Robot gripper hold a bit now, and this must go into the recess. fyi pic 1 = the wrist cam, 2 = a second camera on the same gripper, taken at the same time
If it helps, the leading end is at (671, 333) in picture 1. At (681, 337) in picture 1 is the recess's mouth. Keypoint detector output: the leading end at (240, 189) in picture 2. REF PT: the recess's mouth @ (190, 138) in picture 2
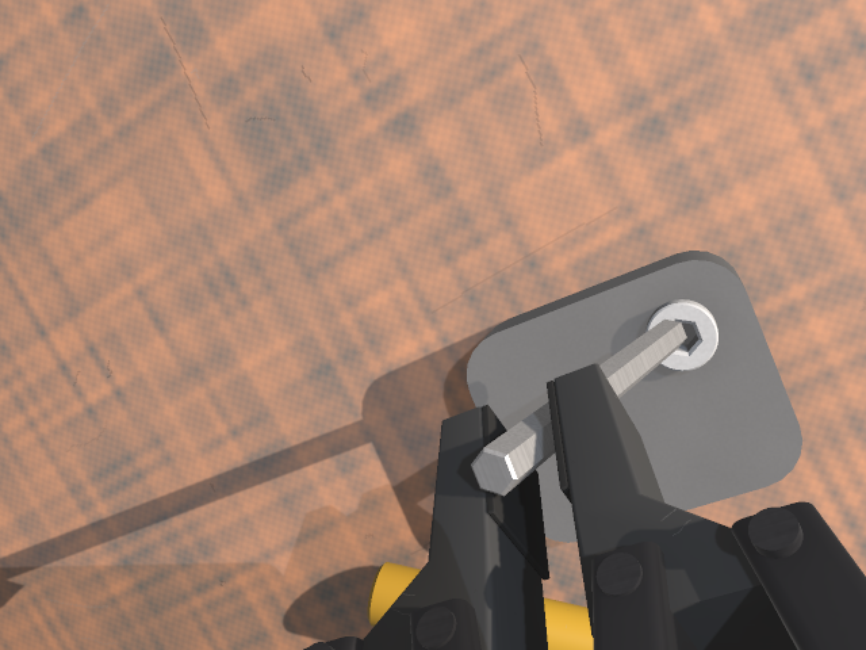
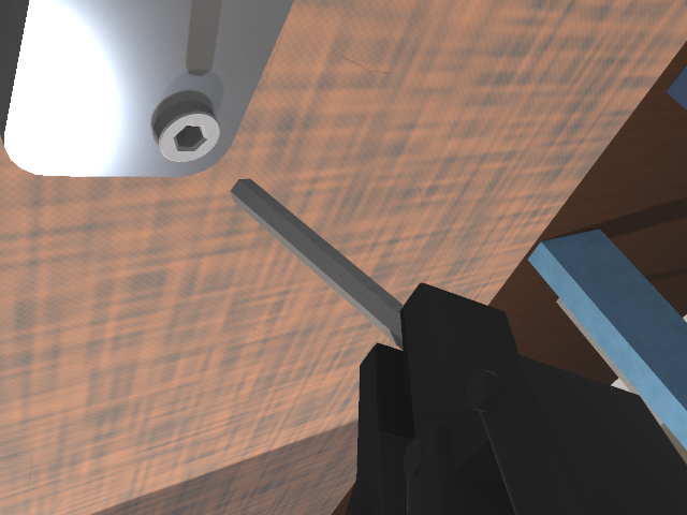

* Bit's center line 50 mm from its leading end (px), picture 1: (574, 409)
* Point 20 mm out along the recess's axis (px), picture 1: (682, 360)
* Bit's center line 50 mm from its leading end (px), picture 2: (395, 320)
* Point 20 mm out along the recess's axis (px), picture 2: (225, 199)
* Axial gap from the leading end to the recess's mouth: 17.3 mm
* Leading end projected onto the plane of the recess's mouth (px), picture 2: (210, 138)
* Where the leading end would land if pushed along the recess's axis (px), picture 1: (671, 316)

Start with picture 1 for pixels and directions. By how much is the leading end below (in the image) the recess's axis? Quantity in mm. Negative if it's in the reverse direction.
-4.4

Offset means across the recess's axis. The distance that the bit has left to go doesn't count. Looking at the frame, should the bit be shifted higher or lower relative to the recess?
Lower

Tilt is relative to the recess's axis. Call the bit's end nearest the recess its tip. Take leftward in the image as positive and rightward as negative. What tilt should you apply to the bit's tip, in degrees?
15°

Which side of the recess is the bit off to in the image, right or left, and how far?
Left, 2.3 mm

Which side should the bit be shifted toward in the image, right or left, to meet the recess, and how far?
Right, 2.3 mm

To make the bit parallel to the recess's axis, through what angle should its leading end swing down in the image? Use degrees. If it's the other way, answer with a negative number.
+1

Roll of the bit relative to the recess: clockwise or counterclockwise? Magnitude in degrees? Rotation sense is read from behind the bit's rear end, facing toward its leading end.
Counterclockwise, 1°
